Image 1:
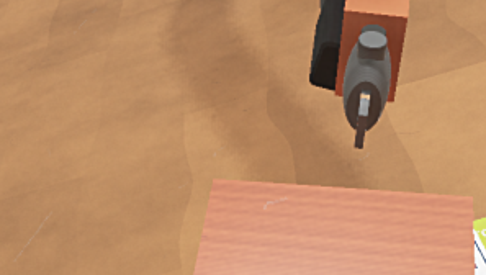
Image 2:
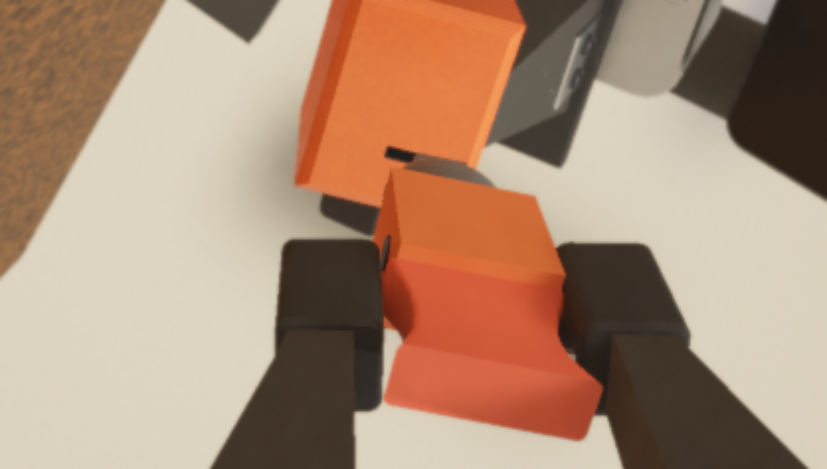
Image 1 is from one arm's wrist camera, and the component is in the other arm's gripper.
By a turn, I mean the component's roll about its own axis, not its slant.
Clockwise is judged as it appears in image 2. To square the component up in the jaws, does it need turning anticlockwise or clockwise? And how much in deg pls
Anticlockwise, 11.7 degrees

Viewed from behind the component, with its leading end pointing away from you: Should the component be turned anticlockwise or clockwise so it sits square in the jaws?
Anticlockwise

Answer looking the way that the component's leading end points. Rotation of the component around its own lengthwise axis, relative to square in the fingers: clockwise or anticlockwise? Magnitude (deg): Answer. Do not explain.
Clockwise, 11.7 degrees

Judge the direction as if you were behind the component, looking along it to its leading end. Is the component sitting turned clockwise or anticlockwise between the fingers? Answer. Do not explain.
Clockwise
